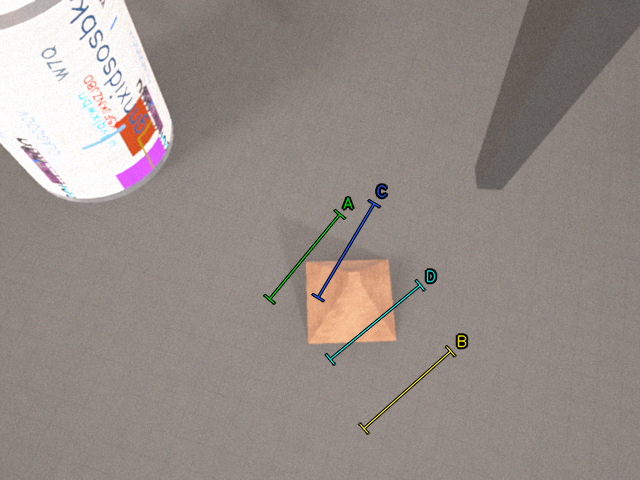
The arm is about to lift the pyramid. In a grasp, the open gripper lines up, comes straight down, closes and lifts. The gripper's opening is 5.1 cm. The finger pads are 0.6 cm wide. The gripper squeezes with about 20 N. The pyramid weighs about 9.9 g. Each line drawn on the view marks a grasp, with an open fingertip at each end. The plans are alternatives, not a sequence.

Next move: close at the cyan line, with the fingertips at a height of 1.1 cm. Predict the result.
It slips out as the fingers close.

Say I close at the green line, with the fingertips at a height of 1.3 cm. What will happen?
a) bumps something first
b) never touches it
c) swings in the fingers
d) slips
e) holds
b

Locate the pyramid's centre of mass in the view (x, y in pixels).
(350, 294)
